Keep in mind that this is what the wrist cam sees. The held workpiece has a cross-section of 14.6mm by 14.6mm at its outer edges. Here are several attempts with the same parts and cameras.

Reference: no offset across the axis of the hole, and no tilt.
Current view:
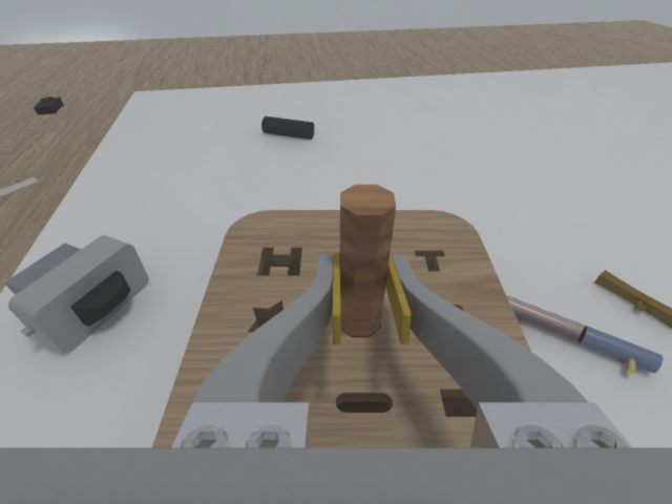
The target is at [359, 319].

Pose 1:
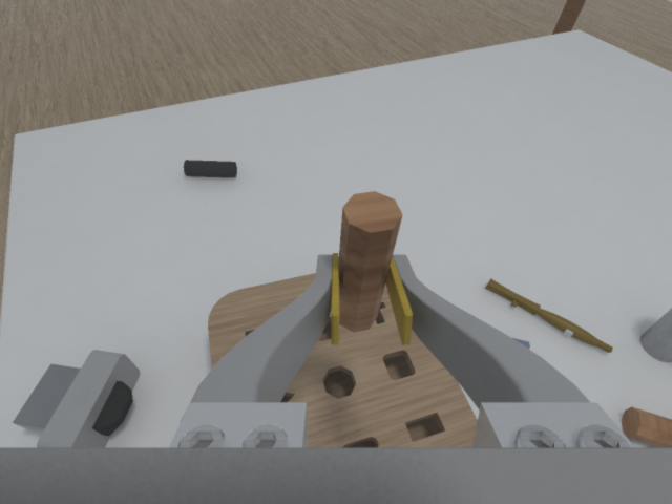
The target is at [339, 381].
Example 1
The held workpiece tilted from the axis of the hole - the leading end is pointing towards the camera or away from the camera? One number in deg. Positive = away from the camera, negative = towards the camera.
0
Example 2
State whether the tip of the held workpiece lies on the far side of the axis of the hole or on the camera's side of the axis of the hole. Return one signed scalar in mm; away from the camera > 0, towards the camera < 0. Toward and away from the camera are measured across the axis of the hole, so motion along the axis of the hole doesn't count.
2.3

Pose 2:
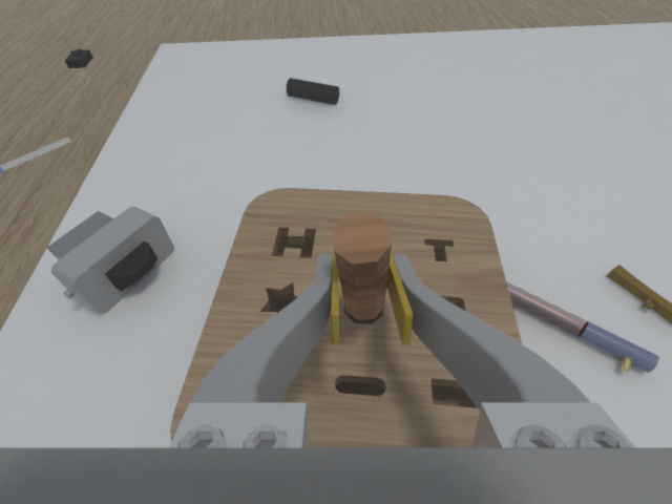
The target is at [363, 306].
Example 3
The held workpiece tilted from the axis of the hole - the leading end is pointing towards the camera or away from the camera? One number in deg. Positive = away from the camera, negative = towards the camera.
15
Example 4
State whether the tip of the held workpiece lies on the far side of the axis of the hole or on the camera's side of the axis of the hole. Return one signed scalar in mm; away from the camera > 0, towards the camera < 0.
0.1

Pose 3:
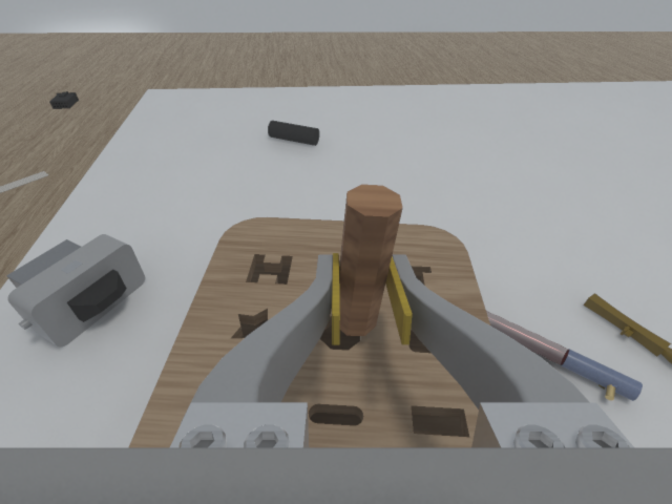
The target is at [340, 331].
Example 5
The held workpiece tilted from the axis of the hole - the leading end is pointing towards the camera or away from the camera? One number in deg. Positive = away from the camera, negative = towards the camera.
0
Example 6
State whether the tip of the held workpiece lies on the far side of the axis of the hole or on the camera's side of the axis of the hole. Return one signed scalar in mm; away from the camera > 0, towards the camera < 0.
1.5

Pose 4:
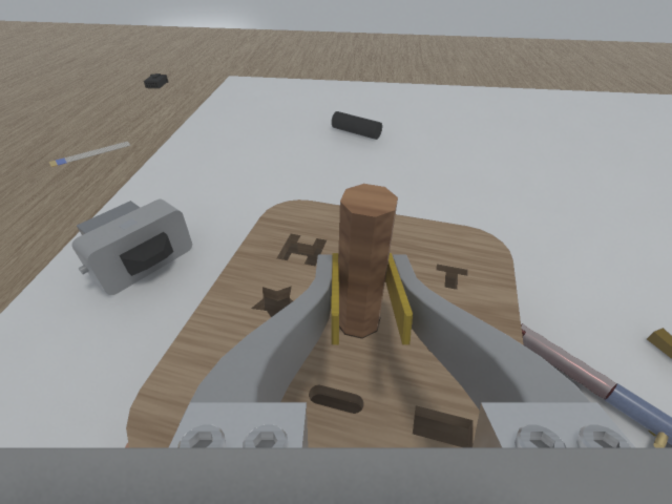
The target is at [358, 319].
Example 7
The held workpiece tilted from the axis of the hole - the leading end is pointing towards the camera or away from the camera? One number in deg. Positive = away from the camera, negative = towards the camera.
0
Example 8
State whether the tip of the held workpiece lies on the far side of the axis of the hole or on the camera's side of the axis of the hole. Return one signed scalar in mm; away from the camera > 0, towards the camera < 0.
-0.1

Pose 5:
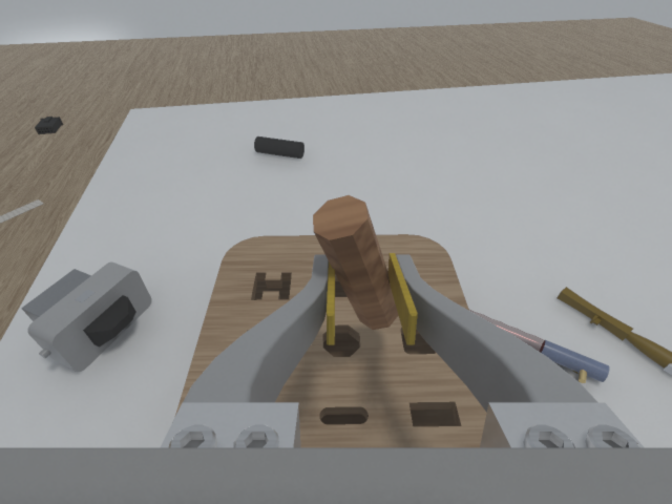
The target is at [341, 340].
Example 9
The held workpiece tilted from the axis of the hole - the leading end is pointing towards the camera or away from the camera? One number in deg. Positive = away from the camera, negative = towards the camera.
11
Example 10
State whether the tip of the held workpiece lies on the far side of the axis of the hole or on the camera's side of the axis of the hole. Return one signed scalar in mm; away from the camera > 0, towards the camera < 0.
-0.6

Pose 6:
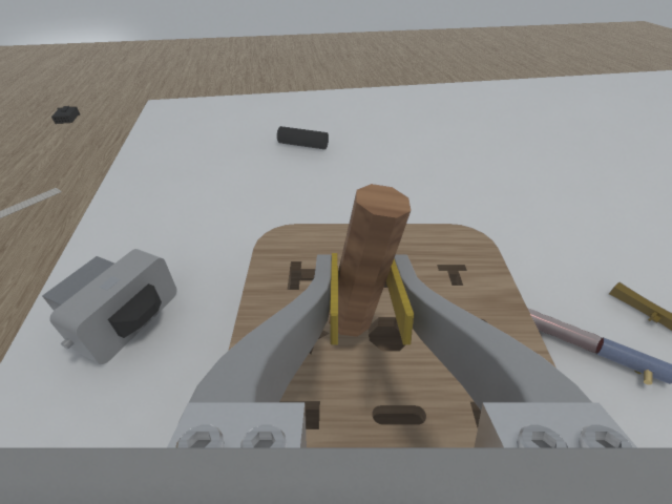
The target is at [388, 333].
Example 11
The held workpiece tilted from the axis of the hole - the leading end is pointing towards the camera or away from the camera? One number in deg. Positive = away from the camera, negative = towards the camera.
-1
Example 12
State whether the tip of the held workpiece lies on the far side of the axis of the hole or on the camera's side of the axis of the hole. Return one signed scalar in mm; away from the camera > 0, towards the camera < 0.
-2.4
